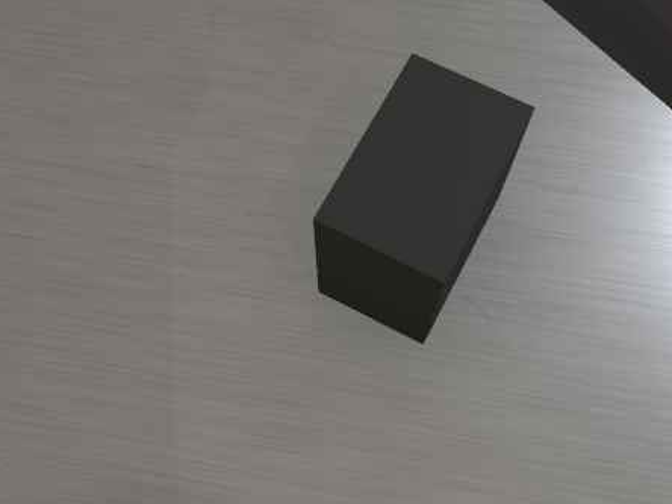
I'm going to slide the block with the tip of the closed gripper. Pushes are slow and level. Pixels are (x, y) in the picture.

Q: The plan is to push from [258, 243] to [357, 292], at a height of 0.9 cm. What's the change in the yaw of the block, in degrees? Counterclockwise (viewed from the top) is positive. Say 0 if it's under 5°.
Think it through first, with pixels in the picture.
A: In the picture, it goes mostly right.
The center of mass is at [418, 207]. Projected to the push's height, it's at [412, 234].
The push's line passes below the center of mass.
Pushing right, below the center of mass, turns it counterclockwise.
Answer: 33
